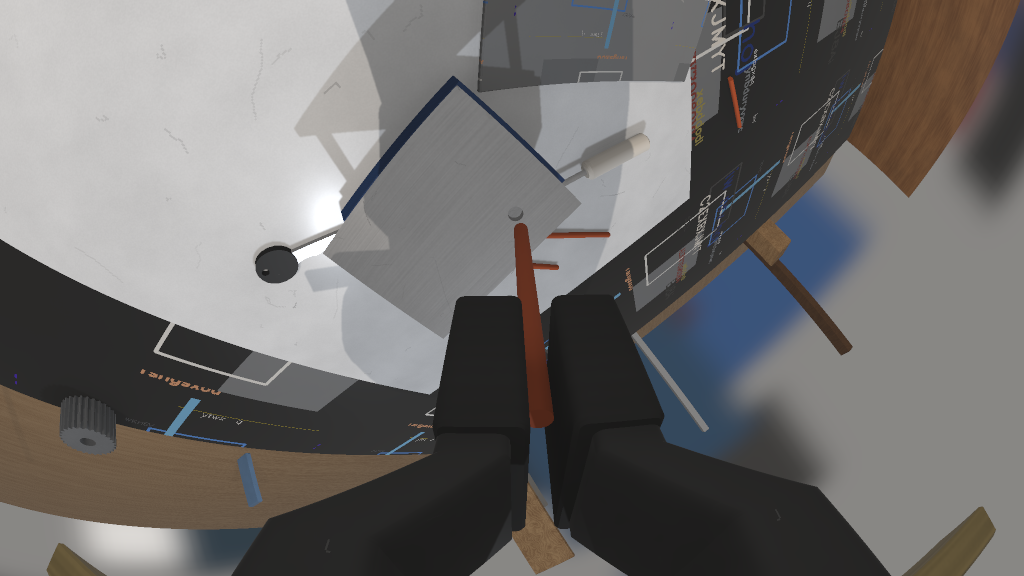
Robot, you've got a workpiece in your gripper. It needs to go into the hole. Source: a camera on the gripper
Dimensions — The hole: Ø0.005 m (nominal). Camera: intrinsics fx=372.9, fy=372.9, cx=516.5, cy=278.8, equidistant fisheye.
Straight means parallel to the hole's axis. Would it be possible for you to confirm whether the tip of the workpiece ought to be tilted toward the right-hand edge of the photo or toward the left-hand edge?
It ought to be tilted toward the left-hand edge.
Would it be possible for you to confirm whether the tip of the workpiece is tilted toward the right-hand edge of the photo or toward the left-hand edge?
It is tilted toward the right-hand edge.
